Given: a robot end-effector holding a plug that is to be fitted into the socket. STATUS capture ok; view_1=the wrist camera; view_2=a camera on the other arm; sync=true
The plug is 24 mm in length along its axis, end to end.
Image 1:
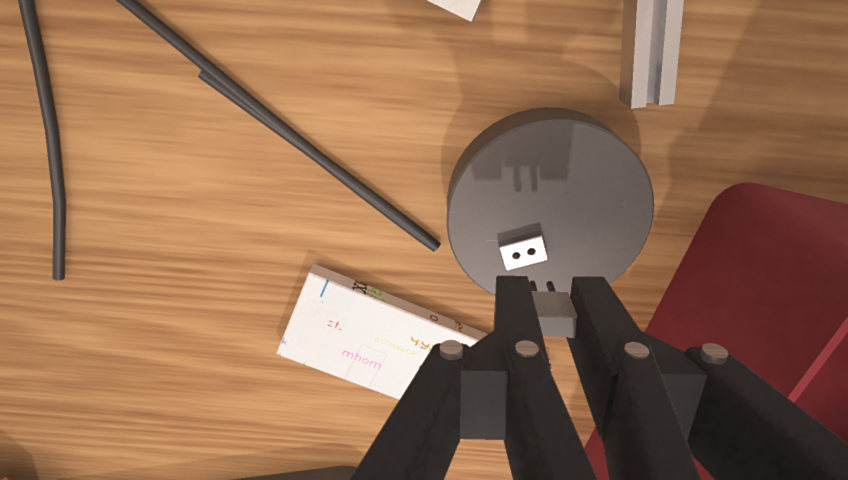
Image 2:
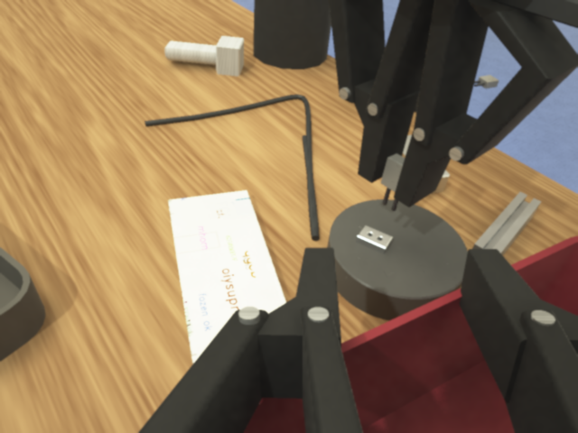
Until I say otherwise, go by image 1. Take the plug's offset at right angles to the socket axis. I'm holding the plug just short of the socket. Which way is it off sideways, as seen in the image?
Right.
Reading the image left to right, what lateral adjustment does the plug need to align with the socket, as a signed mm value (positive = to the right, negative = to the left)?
-2.5 mm
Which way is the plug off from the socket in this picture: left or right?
right
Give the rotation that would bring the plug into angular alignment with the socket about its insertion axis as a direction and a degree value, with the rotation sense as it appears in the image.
anticlockwise 17 deg
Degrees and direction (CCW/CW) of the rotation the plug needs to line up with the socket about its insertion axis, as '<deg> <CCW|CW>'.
17 CCW
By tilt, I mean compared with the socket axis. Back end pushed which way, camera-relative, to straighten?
Away from the camera.
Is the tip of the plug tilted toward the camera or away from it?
away
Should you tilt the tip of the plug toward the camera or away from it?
toward
